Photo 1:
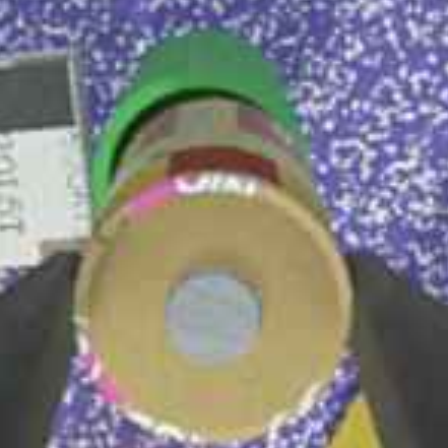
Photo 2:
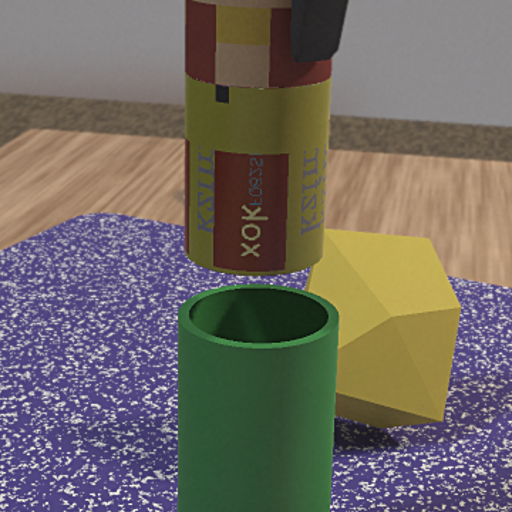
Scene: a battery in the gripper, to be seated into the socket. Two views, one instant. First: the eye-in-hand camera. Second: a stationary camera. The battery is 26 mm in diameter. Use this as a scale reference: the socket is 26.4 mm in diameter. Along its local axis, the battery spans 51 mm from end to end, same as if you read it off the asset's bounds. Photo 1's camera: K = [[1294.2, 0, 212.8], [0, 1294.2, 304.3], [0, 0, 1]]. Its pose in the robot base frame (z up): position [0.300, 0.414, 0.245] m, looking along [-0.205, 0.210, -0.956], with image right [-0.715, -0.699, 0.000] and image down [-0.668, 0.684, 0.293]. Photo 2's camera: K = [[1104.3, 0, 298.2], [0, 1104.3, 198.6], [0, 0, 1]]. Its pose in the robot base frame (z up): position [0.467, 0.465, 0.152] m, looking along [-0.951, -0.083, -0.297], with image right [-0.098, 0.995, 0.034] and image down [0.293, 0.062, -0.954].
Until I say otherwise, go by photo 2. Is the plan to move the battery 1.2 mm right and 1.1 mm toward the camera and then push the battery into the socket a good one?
Yes. It's already straight, so go ahead.
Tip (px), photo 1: (214, 199)
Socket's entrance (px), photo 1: (202, 182)
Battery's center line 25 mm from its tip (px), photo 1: (214, 247)
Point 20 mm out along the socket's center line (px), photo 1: (201, 215)
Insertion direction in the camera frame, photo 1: [0.00, -0.29, 0.96]
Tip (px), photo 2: (254, 252)
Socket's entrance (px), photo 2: (258, 313)
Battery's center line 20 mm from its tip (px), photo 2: (256, 148)
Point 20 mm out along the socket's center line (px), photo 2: (261, 213)
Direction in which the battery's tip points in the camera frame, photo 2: [-0.03, 0.95, 0.30]
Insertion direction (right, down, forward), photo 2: [-0.03, 0.95, 0.30]
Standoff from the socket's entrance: 12.0 mm
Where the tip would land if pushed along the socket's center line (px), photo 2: (252, 311)
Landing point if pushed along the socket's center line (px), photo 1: (214, 180)
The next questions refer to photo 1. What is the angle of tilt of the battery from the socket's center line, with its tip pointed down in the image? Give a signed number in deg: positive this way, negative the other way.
0
